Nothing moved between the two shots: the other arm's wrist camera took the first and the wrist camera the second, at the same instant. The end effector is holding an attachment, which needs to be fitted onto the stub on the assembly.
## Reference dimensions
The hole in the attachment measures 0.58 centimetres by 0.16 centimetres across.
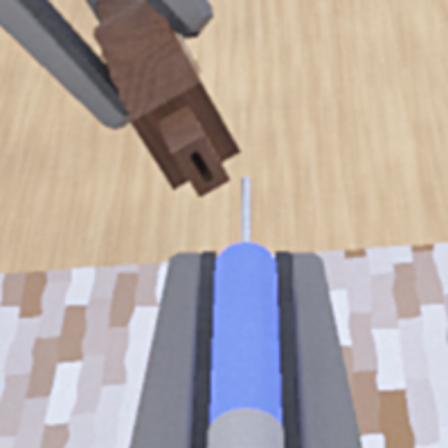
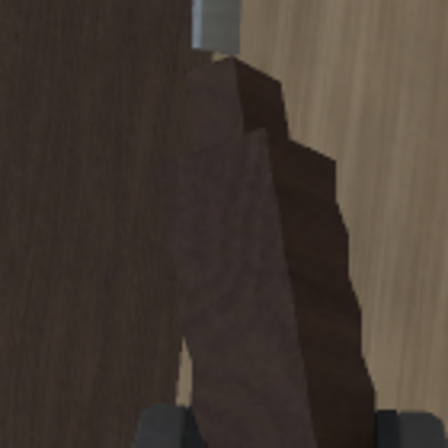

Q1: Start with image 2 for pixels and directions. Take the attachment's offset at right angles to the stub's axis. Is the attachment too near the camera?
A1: Yes

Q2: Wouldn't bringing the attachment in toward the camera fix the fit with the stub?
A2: No

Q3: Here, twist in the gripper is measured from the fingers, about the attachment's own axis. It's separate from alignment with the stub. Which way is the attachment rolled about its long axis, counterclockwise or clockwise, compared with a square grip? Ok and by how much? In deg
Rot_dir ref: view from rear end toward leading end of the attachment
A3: 29.0° counterclockwise

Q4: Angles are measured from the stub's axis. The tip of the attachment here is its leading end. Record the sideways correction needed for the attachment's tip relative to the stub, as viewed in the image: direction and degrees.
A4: Right, 9.8°

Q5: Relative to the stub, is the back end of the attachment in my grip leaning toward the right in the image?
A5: Yes

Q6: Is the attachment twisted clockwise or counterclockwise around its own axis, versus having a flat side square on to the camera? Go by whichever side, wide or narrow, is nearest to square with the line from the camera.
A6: counterclockwise

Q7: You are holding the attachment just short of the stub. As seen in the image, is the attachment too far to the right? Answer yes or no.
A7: Yes

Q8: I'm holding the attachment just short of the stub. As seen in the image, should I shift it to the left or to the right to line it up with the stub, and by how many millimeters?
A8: To the left, 1.8 mm

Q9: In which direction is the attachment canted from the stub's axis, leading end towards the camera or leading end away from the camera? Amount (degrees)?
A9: 12.6° away

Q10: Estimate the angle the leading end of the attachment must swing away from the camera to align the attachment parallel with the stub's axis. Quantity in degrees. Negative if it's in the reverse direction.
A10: -12.6

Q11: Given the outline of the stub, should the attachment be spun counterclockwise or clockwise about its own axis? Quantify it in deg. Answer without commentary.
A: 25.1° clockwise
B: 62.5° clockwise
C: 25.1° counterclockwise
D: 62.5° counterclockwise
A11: C

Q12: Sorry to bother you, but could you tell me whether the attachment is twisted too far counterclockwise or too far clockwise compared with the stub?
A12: Clockwise
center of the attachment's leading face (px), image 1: (201, 166)
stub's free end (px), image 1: (245, 192)
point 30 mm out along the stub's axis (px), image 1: (245, 90)
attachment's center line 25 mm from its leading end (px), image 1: (162, 89)
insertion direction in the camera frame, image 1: [0.00, 0.60, -0.80]
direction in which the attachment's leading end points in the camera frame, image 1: [0.27, 0.57, -0.78]
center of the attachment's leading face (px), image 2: (233, 76)
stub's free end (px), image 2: (216, 51)
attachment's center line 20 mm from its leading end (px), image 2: (265, 276)
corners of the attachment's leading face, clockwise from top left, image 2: (183, 71), (232, 53), (282, 80), (235, 97)
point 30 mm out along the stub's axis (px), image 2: (208, 354)
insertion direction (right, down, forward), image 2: [0.03, -1.00, -0.03]
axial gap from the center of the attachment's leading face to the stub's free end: 3.4 mm
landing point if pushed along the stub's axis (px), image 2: (234, 39)
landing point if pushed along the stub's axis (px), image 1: (201, 179)

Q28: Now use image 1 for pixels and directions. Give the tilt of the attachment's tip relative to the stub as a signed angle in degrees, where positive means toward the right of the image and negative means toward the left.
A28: +15.9°

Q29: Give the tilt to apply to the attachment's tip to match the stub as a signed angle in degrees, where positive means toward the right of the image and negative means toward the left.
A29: -15.9°
